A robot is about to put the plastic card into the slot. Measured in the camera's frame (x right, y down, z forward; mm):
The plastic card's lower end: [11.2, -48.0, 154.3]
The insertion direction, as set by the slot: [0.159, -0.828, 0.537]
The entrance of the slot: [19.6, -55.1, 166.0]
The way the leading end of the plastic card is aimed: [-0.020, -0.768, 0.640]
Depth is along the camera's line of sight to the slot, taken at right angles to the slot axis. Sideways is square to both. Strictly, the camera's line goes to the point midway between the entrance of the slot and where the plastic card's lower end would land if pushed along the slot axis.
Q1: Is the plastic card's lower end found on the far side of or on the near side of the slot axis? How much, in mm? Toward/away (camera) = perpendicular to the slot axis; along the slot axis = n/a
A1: Near side, 5.6 mm

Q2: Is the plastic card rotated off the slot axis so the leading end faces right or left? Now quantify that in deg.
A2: Left, 10°

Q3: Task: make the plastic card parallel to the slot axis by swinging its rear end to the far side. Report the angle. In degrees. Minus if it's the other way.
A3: 7

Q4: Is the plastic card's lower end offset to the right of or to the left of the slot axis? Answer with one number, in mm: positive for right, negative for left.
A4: -6.7
